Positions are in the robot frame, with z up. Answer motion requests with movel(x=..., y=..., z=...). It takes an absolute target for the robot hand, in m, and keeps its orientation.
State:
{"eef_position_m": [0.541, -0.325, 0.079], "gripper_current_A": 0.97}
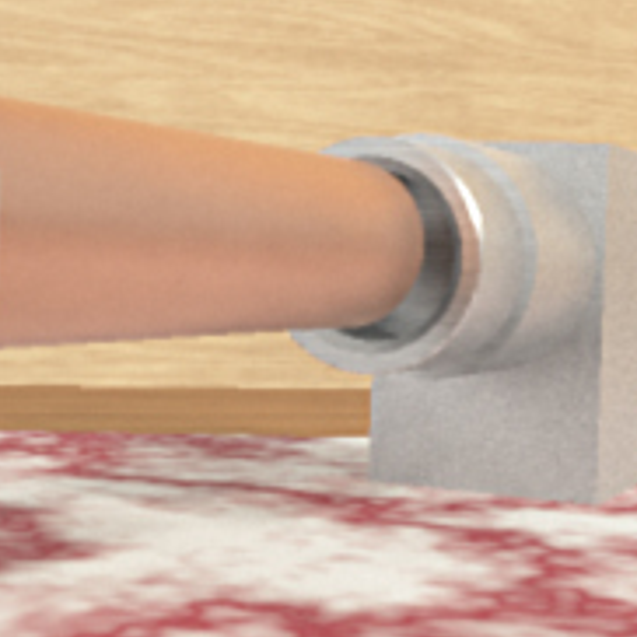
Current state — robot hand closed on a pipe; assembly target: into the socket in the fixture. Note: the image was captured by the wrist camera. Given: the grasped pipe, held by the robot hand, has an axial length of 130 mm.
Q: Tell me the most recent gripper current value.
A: 0.97 A
